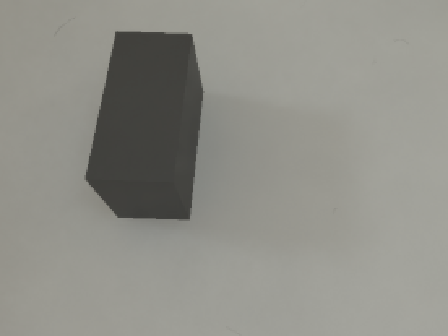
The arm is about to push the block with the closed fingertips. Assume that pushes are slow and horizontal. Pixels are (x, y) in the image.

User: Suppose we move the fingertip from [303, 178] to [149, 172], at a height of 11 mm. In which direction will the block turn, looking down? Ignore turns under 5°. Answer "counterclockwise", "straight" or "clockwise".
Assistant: clockwise
